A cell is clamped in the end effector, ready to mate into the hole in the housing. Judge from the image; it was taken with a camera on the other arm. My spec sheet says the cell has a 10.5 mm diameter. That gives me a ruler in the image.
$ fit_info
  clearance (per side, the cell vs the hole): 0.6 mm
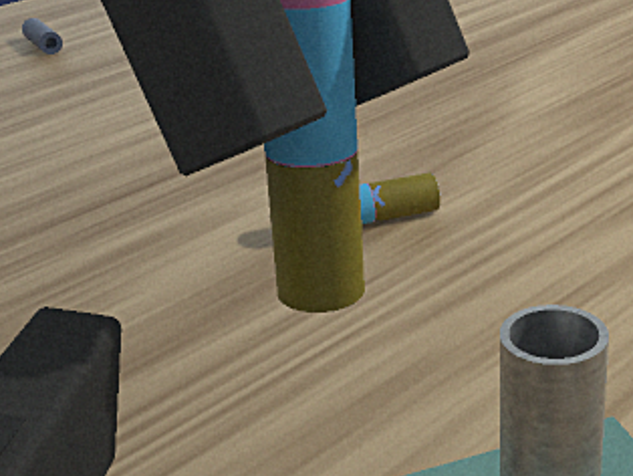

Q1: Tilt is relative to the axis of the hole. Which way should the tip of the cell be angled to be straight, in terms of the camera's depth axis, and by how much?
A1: Away from the camera, 4°
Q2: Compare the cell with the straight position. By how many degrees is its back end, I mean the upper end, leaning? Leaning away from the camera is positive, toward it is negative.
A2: +4°
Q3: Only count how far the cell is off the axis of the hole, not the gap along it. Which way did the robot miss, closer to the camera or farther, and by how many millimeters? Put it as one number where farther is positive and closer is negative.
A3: -5.0 mm
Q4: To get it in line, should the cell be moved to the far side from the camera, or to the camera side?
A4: To the far side from the camera, 5.0 mm.
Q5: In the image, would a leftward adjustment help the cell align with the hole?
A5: No
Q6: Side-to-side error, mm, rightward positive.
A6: -28.9 mm
